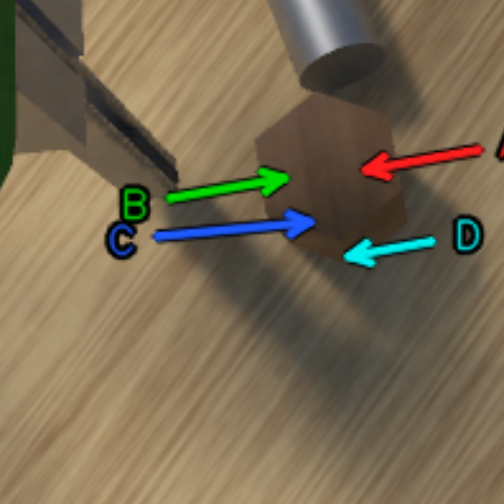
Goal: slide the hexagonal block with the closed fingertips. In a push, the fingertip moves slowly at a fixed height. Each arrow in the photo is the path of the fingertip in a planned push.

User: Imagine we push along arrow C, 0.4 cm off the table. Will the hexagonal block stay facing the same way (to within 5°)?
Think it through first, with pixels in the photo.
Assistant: The push goes from (157, 236) to (309, 222).
In the photo, it goes mostly right.
The center of mass is at (335, 183). Projected to the push's height, it's at (341, 195).
The push's line passes below the center of mass.
Pushing right, below the center of mass, turns it counterclockwise.
Answer: No
